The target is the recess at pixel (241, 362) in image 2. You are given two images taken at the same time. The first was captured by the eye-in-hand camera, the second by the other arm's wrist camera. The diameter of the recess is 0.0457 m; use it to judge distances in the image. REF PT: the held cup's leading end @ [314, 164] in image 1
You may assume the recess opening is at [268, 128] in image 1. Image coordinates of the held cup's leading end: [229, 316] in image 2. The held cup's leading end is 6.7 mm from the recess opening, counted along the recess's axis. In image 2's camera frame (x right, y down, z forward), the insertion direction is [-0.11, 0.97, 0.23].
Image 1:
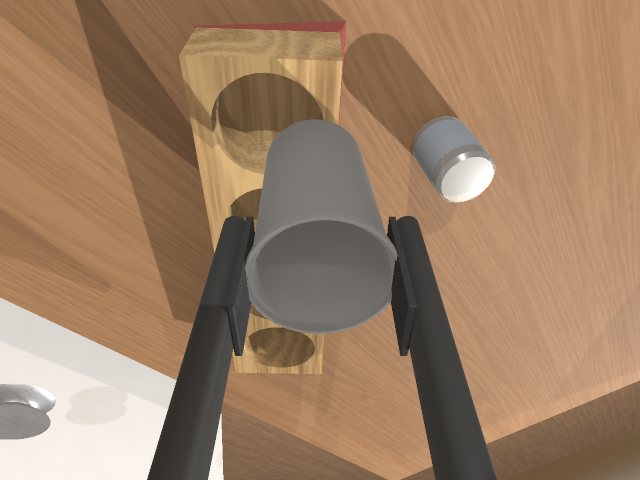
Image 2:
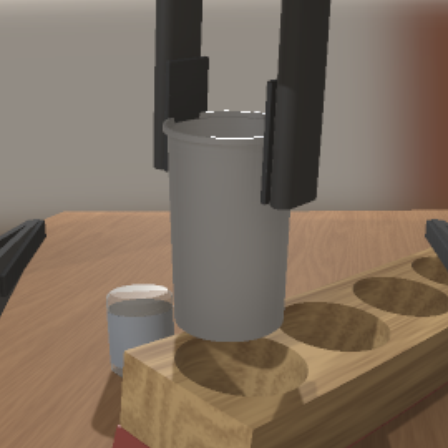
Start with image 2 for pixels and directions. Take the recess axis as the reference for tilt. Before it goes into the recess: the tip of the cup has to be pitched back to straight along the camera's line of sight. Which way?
Toward the lens
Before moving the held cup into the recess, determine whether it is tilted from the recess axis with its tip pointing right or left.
Right
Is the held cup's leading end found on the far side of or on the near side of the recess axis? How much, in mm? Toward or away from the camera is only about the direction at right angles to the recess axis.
Far side, 21.9 mm
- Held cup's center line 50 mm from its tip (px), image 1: [319, 237]
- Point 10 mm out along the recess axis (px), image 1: [265, 141]
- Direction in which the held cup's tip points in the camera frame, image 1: [-0.05, -0.61, 0.79]
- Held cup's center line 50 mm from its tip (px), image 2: [230, 183]
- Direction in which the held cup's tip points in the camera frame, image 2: [-0.01, 0.96, 0.28]
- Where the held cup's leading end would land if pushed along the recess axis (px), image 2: [227, 333]
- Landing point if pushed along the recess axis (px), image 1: [314, 156]
